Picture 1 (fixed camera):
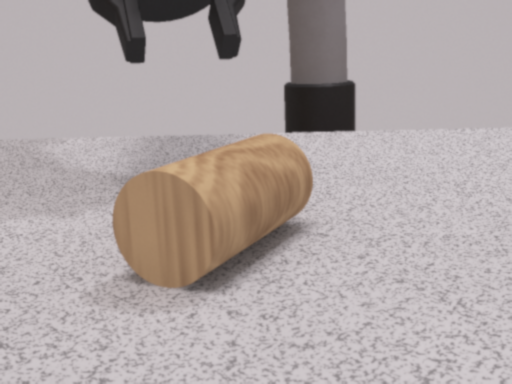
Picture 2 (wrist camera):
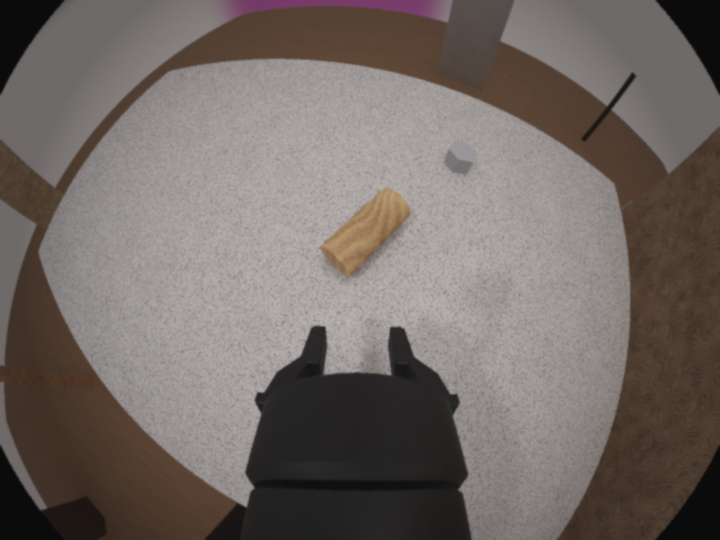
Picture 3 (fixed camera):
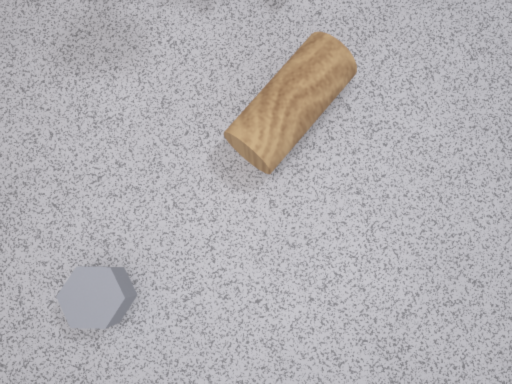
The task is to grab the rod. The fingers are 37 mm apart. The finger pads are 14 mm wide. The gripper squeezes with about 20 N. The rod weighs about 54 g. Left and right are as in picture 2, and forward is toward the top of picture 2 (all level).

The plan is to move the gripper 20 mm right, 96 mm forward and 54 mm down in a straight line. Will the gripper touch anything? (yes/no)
yes
